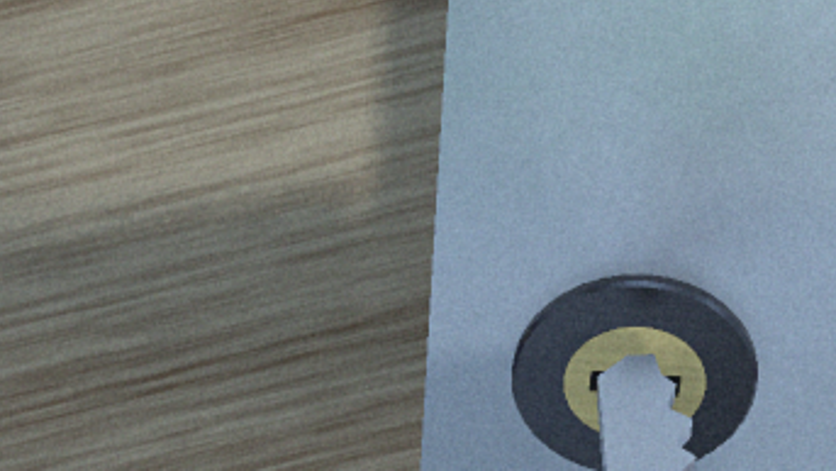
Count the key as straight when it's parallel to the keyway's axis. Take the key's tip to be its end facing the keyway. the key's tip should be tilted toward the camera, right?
yes
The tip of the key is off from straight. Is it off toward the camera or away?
away
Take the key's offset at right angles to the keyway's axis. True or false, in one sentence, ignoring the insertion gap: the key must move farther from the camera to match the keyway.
True, it must move farther from the camera.
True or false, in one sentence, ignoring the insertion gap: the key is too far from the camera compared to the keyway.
False, it is not too far from the camera.
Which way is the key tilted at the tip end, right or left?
Left
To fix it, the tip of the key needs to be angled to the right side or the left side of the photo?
It needs to be angled to the right side.
